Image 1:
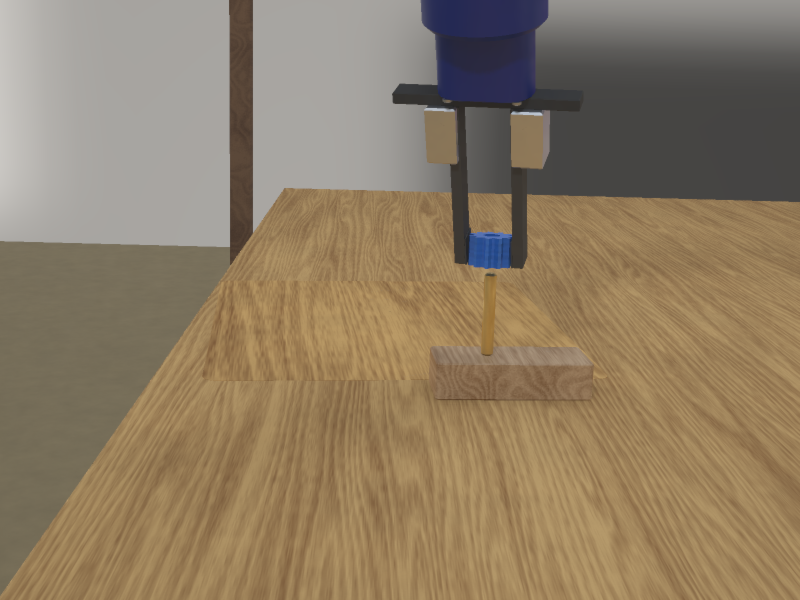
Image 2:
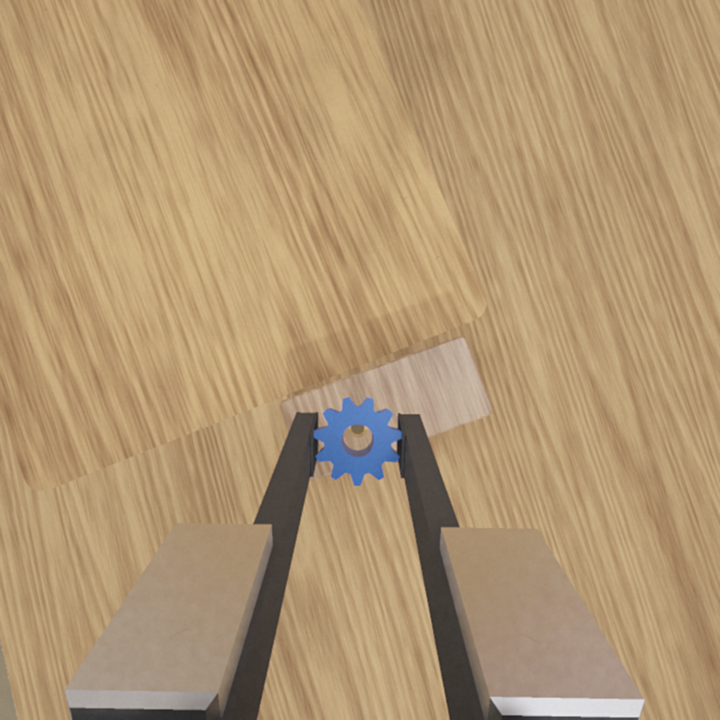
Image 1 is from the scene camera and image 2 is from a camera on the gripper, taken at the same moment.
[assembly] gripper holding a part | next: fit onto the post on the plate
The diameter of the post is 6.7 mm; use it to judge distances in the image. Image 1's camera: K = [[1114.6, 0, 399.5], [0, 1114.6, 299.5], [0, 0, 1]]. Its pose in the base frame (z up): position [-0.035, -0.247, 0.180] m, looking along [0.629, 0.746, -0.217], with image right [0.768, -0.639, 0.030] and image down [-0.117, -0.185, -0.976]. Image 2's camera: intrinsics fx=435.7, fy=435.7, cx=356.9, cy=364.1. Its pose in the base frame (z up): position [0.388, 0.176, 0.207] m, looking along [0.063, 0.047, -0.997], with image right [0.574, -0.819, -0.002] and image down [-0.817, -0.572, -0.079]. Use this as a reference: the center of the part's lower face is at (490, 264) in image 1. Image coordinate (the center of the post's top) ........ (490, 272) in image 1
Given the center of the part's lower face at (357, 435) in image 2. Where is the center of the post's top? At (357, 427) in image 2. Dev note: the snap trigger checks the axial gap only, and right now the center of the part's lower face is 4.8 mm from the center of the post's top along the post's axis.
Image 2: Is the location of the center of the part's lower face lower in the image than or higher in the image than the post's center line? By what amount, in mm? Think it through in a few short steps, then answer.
Leading end at (357, 435), post at (357, 427)
Gap along the axis ≈ 4.8 mm
Pushed straight on, it lands at (357, 434)
Its miss has a component of 7.1 px toward the bottom of the picture
Scale that way ≈ 3.16 px/mm
Offset = 7.1 / 3.16 = 2.2 mm
Answer: 2.2 mm lower

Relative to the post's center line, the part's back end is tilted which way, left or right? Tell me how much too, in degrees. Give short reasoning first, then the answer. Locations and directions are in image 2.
Leading end at (357, 435)
10 mm back along its center line: (357, 438)
If it were straight, that would be at (357, 438)
The difference has a component of 0.0 px left
At about 3.51 px/mm, that's 0.0 / 3.51 = 0.0 mm
Its back end leans asin(0.0 / 10) = 0° that way
Answer: 0 degrees

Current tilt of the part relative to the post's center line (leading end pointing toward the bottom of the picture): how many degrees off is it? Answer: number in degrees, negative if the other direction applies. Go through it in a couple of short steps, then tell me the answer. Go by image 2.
Leading end at (357, 435)
10 mm back along its center line: (357, 438)
If it were straight, that would be at (357, 438)
The difference has a component of 0.0 px toward the bottom of the picture
At about 3.54 px/mm, that's 0.0 / 3.54 = 0.0 mm
Its back end leans asin(0.0 / 10) = 0° that way
Answer: 0
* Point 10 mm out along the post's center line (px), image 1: (491, 254)
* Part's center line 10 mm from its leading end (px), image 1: (491, 246)
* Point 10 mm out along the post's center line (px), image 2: (357, 429)
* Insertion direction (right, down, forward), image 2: [0.00, 0.08, 1.00]
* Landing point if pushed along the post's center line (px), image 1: (490, 273)
